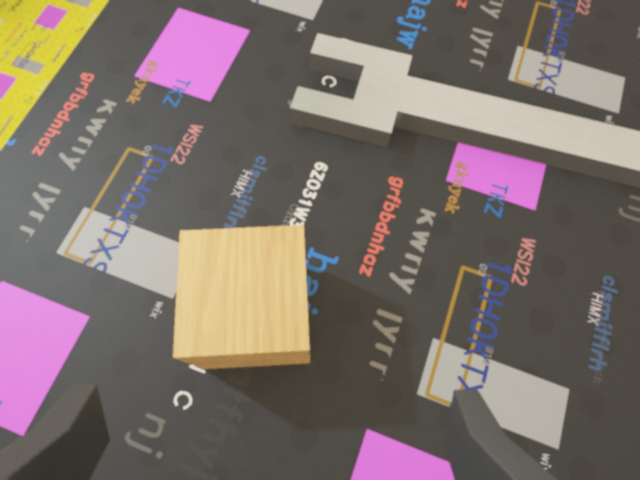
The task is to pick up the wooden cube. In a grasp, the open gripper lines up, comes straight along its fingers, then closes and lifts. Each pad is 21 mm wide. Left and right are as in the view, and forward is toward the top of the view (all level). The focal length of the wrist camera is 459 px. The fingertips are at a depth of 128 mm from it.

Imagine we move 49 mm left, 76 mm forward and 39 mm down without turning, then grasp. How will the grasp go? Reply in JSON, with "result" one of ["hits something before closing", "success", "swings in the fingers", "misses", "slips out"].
{"result": "hits something before closing"}

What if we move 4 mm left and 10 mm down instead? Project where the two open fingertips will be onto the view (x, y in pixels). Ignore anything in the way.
(105, 413) and (426, 418)

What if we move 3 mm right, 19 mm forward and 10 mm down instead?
(138, 349) and (444, 354)

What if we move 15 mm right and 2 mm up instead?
(156, 413) and (504, 418)
